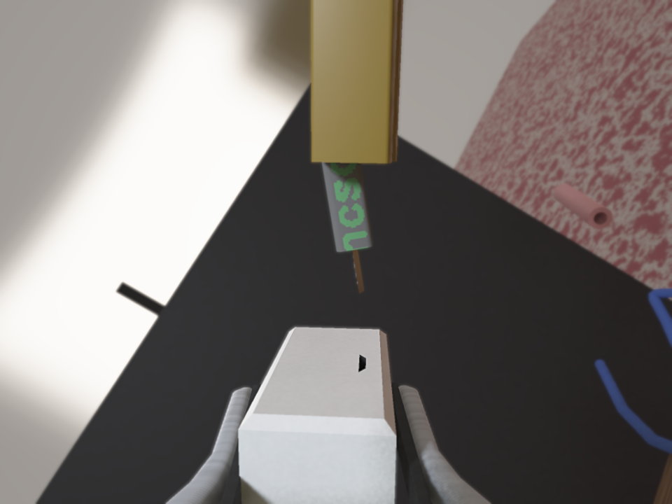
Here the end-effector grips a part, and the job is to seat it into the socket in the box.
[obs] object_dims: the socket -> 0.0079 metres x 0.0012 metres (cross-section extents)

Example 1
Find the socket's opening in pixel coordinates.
x=362, y=363

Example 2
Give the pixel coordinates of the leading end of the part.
x=360, y=287

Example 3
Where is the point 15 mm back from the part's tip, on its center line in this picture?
x=346, y=199

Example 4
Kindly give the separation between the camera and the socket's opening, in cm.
8.3 cm

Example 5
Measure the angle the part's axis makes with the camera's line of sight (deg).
73.3°

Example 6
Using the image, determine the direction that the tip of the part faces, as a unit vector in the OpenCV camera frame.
[0.16, 0.96, 0.21]

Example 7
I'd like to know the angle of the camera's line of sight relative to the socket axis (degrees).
68.4°

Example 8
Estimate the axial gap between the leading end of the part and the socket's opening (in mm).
11.7 mm

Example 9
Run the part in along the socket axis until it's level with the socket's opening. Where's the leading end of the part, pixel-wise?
x=359, y=354

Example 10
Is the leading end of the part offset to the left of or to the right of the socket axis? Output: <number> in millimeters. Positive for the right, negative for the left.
-0.5

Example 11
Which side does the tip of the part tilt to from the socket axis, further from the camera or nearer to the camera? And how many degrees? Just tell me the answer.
Further, 4.0°

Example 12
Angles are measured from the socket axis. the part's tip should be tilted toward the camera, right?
yes

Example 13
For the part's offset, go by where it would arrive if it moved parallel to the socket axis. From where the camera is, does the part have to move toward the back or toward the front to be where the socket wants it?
front

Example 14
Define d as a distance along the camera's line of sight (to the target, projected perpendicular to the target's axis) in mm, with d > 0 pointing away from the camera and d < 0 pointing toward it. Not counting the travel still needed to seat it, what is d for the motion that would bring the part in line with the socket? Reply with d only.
-3.9

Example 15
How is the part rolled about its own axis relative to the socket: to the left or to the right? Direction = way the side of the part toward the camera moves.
Right

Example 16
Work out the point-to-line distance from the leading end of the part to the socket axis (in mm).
3.9 mm
